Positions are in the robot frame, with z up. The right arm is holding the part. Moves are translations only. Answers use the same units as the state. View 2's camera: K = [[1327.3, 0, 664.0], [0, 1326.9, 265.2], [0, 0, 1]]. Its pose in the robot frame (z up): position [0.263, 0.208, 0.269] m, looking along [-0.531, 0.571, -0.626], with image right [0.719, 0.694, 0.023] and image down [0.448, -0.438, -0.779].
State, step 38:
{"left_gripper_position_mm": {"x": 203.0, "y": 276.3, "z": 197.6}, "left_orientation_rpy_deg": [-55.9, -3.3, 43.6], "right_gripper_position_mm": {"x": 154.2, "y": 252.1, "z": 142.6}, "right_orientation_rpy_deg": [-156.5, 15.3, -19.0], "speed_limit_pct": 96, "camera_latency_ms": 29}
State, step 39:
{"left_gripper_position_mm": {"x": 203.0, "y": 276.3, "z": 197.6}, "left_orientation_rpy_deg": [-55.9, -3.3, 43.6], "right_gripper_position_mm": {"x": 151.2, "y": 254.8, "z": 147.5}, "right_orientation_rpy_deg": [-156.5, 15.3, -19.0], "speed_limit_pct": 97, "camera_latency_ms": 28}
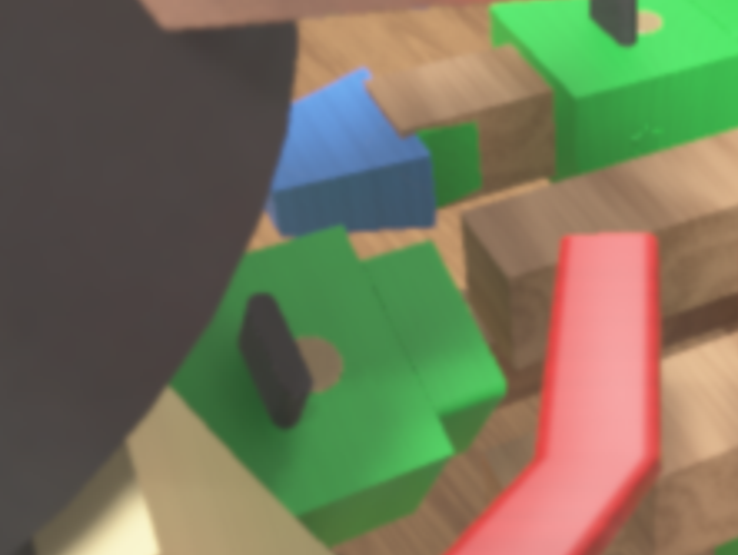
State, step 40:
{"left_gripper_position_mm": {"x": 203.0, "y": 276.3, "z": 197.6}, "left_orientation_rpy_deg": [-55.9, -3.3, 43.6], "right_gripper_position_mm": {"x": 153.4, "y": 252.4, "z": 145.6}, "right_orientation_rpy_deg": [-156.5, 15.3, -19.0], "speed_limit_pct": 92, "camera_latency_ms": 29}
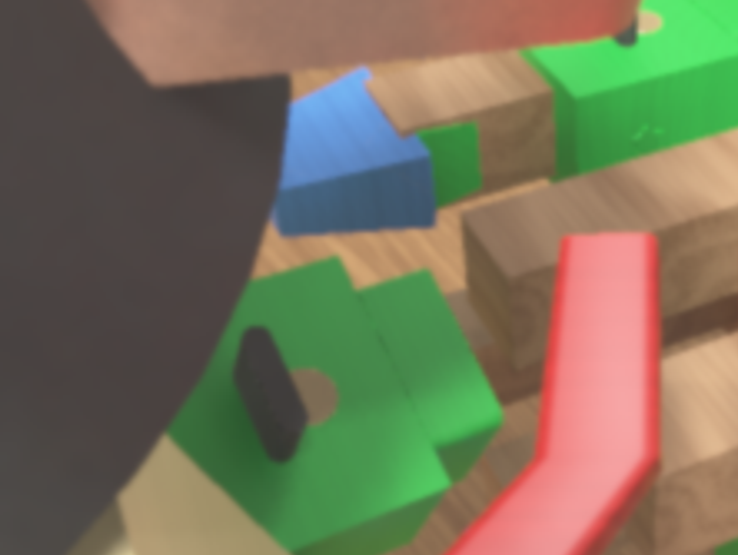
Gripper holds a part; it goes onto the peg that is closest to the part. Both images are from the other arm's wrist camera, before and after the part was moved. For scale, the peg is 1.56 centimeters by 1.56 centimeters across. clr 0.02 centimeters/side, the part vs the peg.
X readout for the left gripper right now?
203.0 mm

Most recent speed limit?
92%
